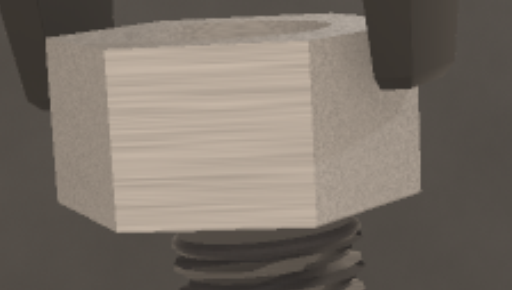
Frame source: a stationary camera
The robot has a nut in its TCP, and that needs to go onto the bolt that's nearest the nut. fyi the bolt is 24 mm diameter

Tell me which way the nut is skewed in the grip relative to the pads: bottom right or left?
Left

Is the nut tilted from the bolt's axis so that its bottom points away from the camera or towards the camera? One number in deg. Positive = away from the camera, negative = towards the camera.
1

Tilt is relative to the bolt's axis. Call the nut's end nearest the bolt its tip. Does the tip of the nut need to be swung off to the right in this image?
Yes.

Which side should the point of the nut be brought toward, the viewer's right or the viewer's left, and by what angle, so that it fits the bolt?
The viewer's right, 3°
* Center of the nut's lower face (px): [236, 198]
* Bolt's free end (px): [264, 225]
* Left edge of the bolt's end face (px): [176, 234]
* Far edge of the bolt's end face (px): [262, 210]
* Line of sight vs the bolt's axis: 80°
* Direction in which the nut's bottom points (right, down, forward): [0.06, 0.98, 0.21]
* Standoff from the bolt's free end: 0.39 cm
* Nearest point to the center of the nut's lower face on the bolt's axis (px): [261, 194]
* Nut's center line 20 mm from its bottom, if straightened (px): [218, 33]
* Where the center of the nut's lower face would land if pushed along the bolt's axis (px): [240, 229]
